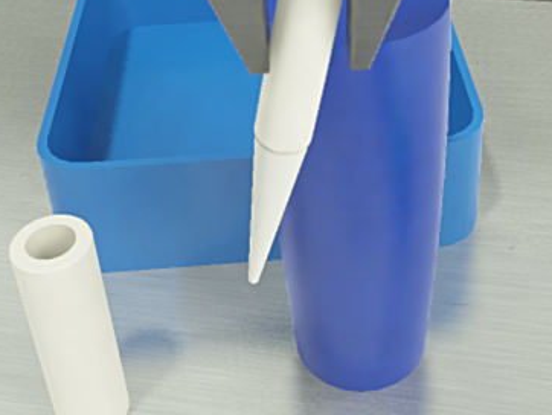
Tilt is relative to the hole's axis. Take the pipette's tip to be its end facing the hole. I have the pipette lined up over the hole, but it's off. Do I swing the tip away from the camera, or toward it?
Toward the camera.

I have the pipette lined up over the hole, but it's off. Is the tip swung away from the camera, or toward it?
Away from the camera.

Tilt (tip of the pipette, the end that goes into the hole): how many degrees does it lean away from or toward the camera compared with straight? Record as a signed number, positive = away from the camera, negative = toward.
7°

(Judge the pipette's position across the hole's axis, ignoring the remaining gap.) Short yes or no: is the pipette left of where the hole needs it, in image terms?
No

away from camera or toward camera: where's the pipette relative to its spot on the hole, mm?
toward camera, 26.6 mm

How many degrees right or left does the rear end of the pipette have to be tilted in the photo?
10° left.

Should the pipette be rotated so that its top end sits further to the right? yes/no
no
